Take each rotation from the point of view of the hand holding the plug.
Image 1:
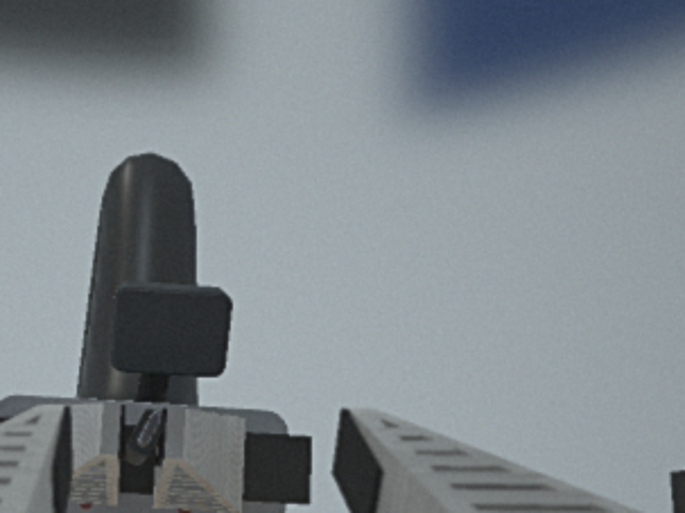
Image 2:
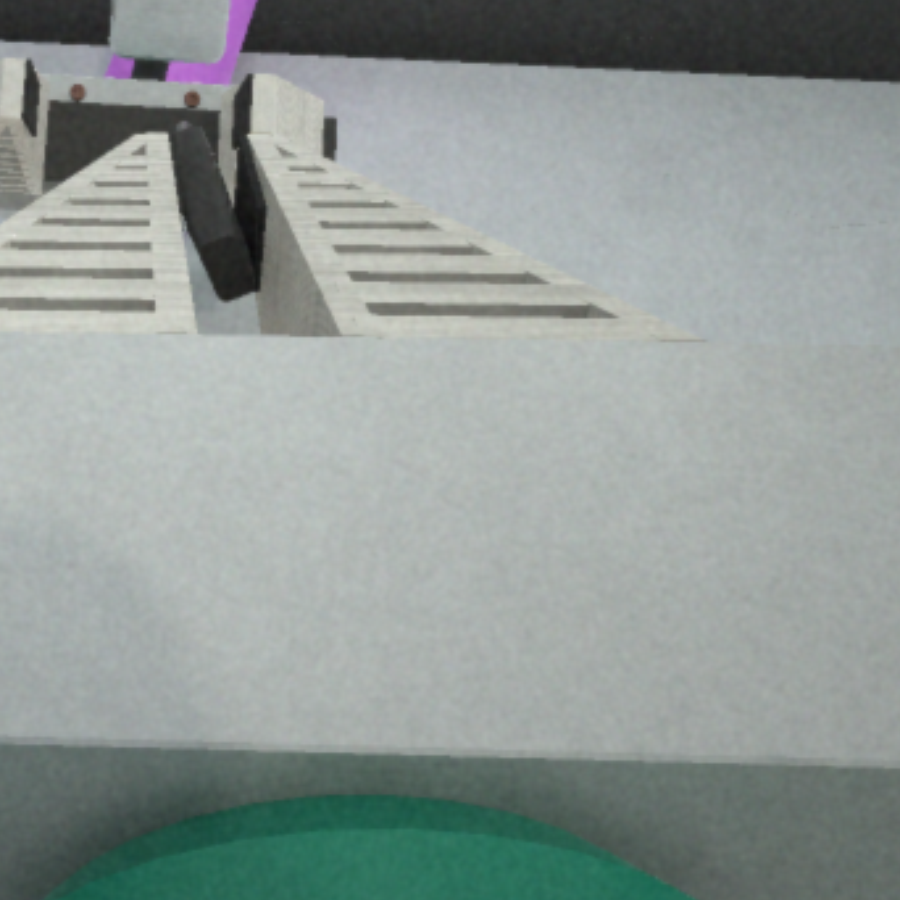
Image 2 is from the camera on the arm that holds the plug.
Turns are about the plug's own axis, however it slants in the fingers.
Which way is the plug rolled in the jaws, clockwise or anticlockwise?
anticlockwise
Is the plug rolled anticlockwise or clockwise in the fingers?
anticlockwise
